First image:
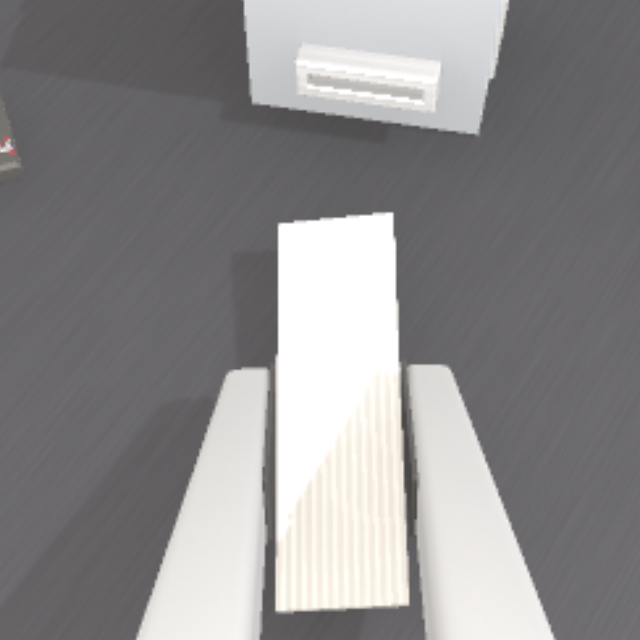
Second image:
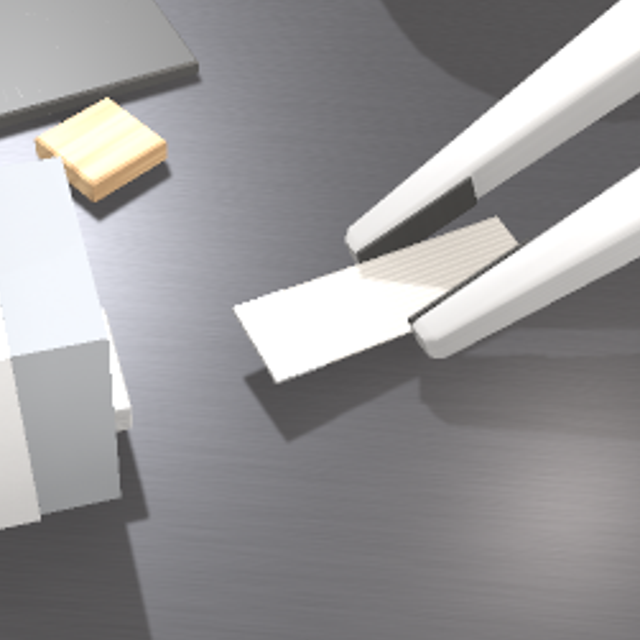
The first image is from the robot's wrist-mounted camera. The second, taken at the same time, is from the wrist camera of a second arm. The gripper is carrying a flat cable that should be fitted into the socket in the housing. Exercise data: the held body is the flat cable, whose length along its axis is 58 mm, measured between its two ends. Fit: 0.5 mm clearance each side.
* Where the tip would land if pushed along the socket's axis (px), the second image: x=118, y=371
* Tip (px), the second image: x=254, y=345
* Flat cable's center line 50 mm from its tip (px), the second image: x=486, y=260
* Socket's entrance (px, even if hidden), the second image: x=118, y=366

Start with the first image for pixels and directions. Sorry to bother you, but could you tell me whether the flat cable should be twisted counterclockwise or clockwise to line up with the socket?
Clockwise

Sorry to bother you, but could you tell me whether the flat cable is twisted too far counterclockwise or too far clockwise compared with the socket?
Counterclockwise
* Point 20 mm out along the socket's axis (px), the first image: x=337, y=189

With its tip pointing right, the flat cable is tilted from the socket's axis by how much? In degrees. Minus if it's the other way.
-13

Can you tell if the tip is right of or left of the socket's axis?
Right

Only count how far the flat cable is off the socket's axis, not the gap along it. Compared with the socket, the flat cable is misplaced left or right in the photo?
Right
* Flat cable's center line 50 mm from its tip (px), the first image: x=341, y=547
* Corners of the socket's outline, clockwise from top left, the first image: x=307, y=75, x=423, y=91, x=421, y=102, x=307, y=86
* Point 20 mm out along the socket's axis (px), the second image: x=234, y=344

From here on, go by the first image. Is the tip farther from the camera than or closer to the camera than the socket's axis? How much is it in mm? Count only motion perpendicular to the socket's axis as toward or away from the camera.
Farther, 2 mm

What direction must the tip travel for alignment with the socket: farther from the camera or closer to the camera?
Closer
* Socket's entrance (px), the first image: x=364, y=88

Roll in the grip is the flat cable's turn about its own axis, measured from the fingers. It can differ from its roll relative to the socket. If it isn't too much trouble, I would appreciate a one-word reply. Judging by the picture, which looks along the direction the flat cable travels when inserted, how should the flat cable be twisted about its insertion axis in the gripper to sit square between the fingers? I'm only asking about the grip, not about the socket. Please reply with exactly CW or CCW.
CW

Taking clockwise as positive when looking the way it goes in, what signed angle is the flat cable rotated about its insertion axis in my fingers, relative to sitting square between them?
-6°
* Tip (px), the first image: x=335, y=220
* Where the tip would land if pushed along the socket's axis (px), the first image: x=367, y=99
